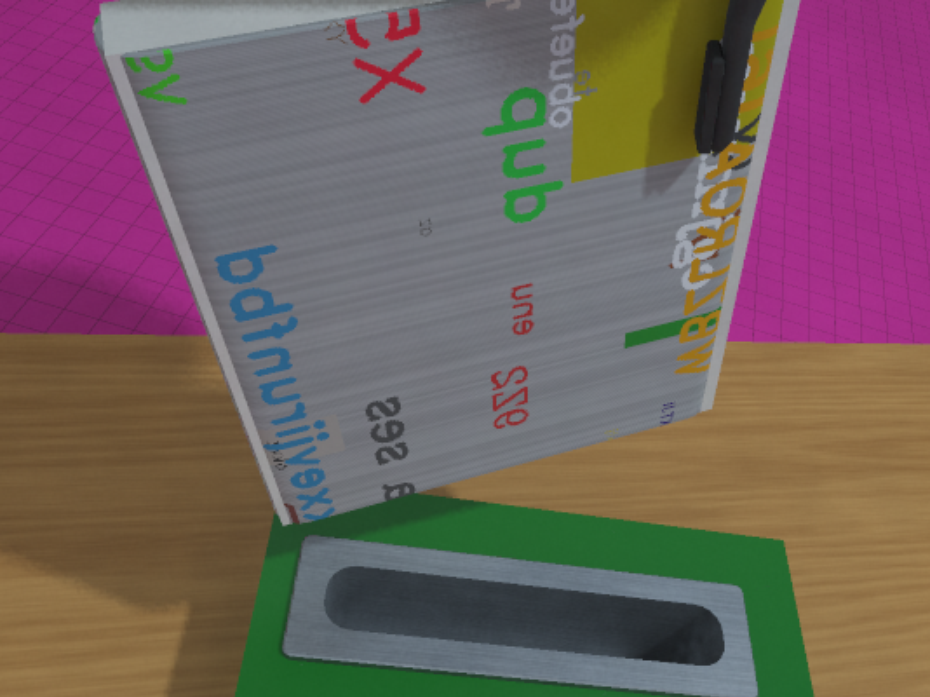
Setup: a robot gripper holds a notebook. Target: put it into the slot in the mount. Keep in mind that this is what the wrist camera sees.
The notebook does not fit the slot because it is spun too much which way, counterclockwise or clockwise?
counterclockwise
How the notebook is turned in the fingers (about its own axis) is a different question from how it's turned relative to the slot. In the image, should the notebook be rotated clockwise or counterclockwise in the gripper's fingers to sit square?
clockwise
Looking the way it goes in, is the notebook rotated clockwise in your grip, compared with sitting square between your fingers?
No
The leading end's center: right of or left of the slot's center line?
left
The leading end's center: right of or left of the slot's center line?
left
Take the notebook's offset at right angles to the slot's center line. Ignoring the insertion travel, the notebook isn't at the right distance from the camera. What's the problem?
It's too far from the camera.
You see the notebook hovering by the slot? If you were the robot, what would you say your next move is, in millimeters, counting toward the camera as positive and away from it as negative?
+11.9 mm
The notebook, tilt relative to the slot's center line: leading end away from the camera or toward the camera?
away
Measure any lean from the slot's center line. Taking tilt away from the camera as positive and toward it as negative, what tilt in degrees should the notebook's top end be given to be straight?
+4°
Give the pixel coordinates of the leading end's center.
[495, 441]
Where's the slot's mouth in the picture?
[531, 616]
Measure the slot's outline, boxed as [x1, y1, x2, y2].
[327, 566, 724, 665]
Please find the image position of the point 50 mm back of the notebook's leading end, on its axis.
[483, 235]
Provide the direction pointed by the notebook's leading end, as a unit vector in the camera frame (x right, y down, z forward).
[0.00, 0.64, 0.77]
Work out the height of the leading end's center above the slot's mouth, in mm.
36.0 mm
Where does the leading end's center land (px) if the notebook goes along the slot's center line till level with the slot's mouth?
[465, 540]
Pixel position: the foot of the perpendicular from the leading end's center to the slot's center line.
[573, 524]
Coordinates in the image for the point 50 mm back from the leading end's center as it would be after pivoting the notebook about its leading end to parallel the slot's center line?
[556, 241]
